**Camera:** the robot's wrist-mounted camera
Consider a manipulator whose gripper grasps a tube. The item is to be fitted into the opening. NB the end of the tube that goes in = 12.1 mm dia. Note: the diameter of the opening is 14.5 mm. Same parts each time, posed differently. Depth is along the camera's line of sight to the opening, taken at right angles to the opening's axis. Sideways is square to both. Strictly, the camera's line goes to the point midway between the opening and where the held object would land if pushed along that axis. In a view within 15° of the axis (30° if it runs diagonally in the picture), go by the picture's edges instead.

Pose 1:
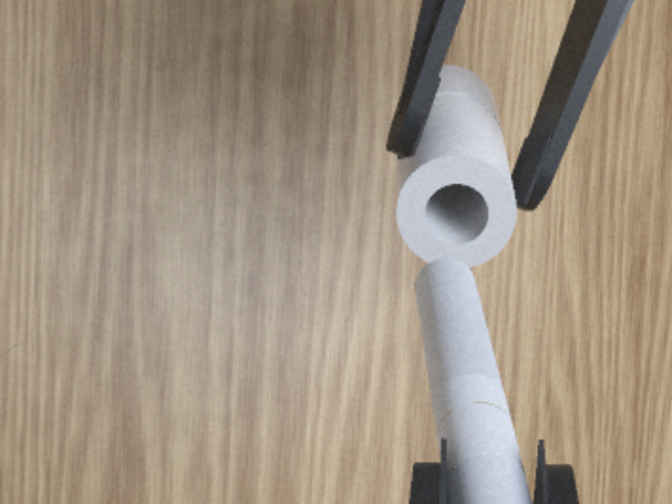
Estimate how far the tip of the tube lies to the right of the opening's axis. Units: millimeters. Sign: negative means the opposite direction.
-4
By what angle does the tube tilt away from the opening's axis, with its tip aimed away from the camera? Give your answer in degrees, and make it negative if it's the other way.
0.4
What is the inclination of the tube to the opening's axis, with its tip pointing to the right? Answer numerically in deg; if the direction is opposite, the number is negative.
-4.3
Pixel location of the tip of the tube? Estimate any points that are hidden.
[444, 283]
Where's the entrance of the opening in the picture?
[456, 214]

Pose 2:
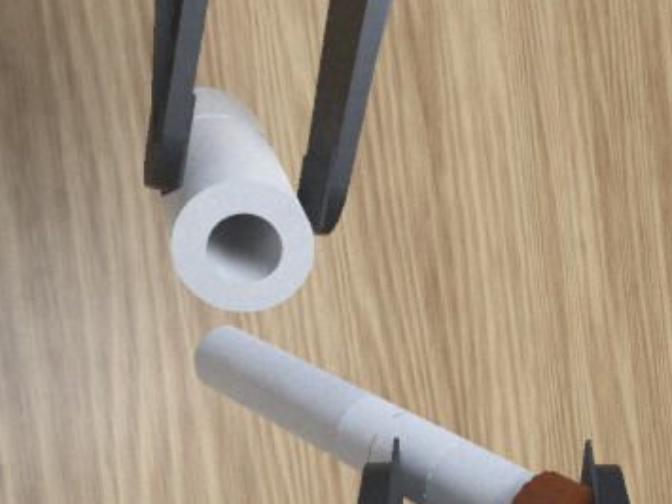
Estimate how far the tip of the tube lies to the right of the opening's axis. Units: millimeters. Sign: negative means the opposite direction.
-10
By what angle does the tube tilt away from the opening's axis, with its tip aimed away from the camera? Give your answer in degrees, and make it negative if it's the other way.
1.8
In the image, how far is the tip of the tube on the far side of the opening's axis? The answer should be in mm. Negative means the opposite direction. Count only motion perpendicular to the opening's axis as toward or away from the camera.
11
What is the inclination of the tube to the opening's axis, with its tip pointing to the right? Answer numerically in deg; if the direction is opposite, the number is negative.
-28.7
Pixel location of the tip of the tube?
[219, 355]
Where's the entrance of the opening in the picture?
[245, 249]

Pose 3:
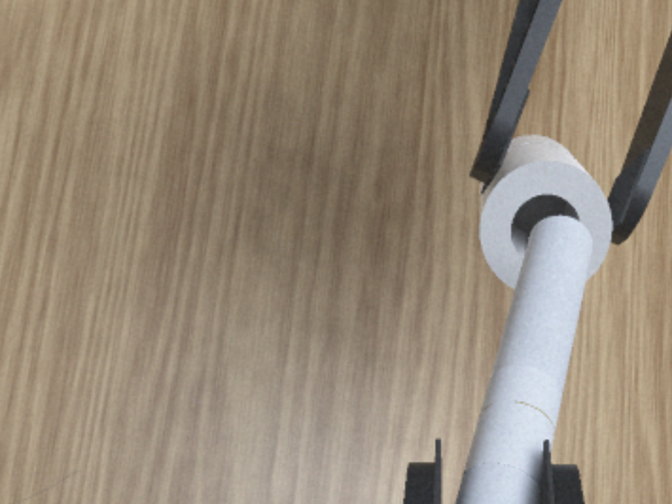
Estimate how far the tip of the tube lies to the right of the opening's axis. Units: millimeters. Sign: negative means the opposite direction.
2
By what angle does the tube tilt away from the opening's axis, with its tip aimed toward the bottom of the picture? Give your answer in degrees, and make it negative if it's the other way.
-26.2
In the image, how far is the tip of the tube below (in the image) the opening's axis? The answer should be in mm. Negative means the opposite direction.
-1
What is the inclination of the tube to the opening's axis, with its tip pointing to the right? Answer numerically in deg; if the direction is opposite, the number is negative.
12.0
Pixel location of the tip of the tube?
[561, 240]
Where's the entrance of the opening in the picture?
[545, 231]

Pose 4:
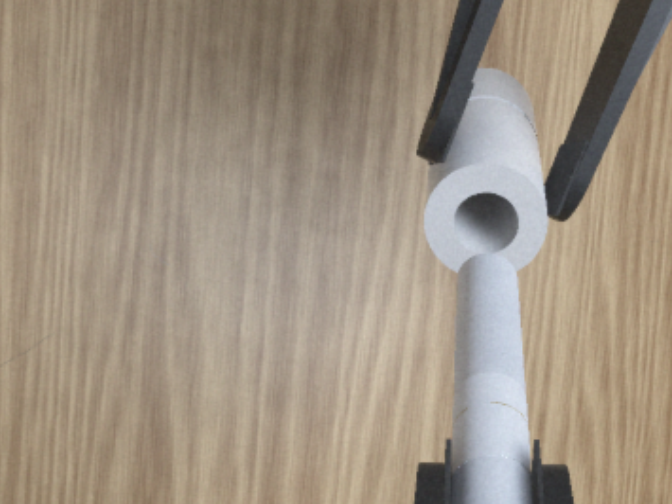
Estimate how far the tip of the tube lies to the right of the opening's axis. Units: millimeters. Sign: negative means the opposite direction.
0
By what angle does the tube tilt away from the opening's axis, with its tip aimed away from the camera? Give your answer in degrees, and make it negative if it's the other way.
0.0
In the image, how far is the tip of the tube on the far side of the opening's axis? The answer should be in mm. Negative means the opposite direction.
0
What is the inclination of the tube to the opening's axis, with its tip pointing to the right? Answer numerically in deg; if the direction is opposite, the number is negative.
0.0
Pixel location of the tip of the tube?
[487, 278]
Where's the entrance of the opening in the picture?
[485, 224]

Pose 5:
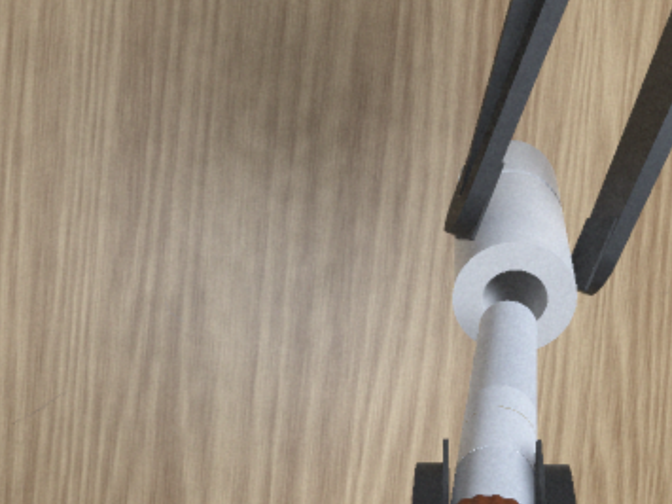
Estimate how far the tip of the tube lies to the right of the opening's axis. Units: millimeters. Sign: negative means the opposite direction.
-2
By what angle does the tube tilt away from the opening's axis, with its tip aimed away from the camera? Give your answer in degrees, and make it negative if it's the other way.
9.1
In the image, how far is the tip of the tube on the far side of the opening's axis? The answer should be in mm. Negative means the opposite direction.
0
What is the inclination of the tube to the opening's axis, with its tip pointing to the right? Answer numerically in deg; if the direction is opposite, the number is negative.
3.1
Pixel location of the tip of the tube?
[508, 326]
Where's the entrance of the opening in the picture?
[514, 300]

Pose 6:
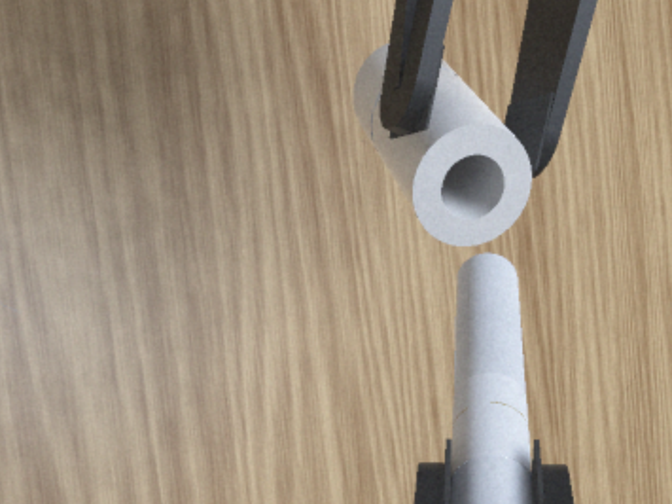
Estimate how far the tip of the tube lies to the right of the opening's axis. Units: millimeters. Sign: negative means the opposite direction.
-8
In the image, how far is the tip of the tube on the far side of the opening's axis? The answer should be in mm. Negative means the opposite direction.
3
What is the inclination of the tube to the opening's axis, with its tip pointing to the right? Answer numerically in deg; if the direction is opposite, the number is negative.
15.7
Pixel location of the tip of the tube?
[487, 278]
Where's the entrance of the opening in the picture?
[473, 188]
